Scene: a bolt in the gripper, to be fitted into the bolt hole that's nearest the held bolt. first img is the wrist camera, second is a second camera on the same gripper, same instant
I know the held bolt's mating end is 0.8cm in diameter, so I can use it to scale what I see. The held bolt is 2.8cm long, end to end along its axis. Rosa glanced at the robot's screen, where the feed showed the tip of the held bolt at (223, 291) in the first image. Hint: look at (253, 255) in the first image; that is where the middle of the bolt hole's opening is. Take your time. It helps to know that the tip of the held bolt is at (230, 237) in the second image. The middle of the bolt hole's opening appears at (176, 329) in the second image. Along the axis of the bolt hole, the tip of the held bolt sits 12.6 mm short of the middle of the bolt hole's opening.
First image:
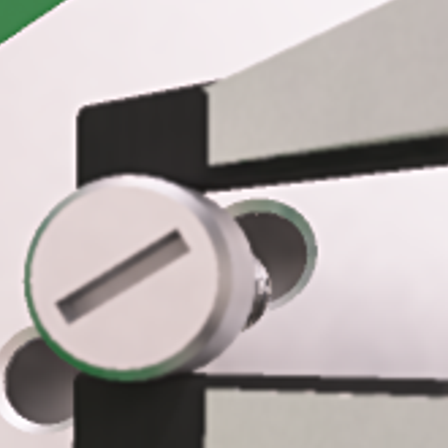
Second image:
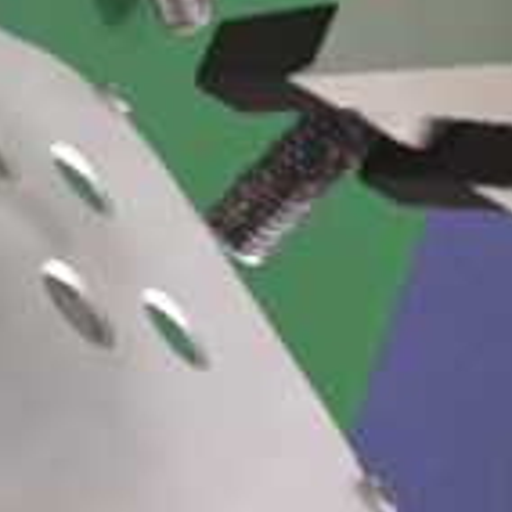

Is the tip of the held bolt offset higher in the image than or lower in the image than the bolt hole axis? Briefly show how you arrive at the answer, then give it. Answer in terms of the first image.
Leading end at (223, 291), bolt hole at (253, 255)
Gap along the axis ≈ 12.6 mm
Pushed straight in, it lands at (263, 322)
Its miss has a component of 67.8 px toward the bottom of the picture
Scale that way ≈ 10.59 px/mm
Offset = 67.8 / 10.59 = 6.4 mm
Final answer: Lower

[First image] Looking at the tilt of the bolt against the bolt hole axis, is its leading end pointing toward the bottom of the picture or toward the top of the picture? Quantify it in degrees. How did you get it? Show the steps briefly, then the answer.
Leading end at (223, 291)
20 mm back along its center line: (154, 281)
If it were straight, that would be at (150, 231)
The difference has a component of 48.7 px toward the bottom of the picture
At about 12.37 px/mm, that's 48.7 / 12.37 = 3.9 mm
Its tail end leans asin(3.9 / 20) = 11° that way, so its leading end points toward the top of the picture
Final answer: Up, 11°
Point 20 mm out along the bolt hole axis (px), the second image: (321, 222)
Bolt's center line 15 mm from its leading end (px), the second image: (327, 136)
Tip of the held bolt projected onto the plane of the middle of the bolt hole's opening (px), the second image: (140, 305)

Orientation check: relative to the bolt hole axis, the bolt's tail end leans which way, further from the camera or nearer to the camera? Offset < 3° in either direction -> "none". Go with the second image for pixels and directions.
Nearer
